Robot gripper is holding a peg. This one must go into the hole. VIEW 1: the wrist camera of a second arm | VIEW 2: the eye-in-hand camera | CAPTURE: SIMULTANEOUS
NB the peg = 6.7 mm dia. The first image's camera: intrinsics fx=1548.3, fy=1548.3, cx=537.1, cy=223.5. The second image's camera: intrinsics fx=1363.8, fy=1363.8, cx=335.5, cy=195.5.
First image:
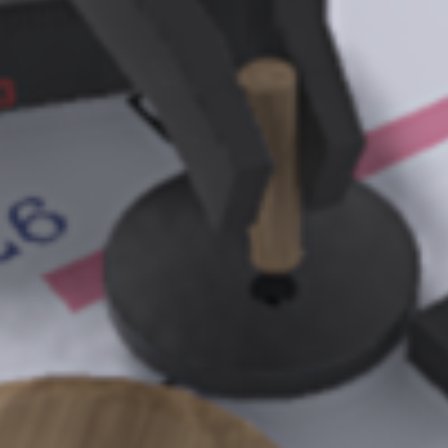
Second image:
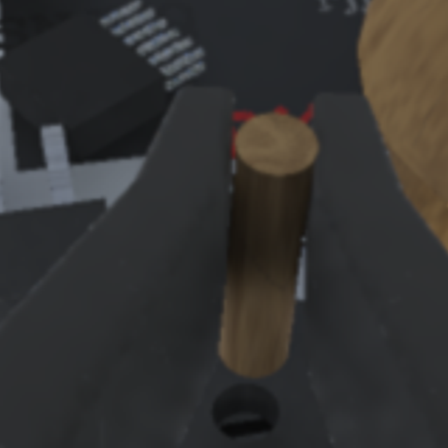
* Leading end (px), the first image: [276, 254]
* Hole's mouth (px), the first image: [273, 288]
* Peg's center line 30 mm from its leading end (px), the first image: [267, 76]
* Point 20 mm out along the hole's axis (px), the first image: [276, 181]
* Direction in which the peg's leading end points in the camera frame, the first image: [-0.08, 0.74, 0.66]
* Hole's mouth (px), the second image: [245, 411]
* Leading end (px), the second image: [253, 348]
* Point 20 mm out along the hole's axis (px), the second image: [250, 290]
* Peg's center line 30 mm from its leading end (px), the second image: [276, 143]
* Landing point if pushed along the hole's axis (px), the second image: [251, 396]
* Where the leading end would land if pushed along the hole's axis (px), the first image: [275, 298]

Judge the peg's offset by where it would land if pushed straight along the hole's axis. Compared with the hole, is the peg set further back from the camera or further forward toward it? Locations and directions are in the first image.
Further forward

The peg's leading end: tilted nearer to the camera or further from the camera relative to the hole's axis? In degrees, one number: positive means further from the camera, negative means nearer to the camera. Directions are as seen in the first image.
-1

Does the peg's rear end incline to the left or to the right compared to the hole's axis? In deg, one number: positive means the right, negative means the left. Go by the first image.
-3

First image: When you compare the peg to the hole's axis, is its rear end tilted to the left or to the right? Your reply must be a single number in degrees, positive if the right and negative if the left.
-3

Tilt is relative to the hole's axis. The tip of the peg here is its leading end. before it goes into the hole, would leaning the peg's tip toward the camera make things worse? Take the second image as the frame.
no

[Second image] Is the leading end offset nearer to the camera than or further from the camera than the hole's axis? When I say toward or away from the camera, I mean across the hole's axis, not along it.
Further

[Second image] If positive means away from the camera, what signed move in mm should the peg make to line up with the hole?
-2 mm
